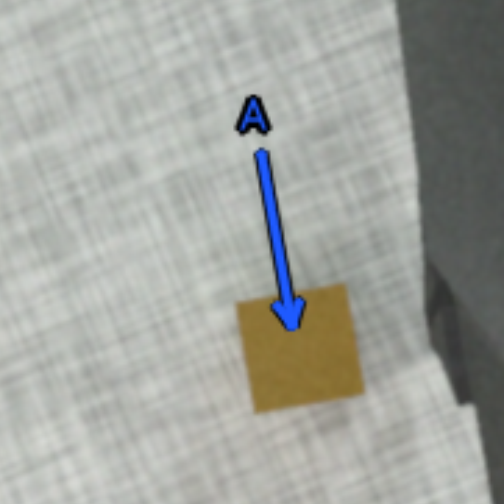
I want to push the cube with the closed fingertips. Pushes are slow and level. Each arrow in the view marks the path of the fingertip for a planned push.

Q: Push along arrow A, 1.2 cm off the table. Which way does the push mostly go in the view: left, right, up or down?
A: down

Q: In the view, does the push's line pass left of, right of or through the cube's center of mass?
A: Through it

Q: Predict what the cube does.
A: It slides along with almost no turn.
